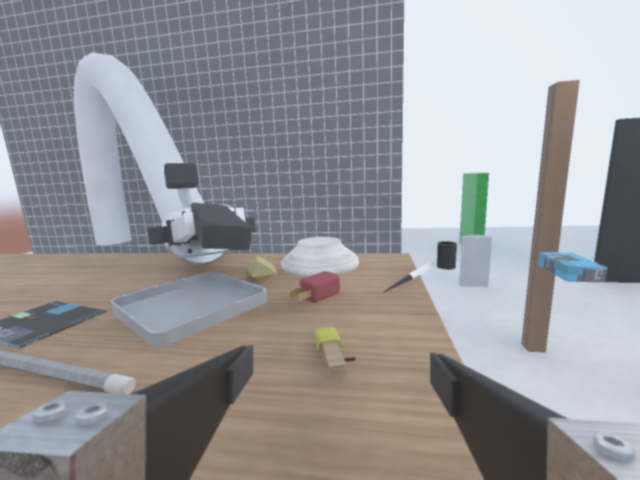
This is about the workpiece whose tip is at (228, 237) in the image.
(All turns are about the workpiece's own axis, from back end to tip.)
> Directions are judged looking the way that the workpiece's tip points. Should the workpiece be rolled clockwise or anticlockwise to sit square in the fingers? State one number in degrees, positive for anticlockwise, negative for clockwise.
-10.8

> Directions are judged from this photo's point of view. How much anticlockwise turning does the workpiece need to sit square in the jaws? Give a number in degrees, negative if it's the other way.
+10.8

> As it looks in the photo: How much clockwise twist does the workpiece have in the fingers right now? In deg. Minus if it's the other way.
+10.8
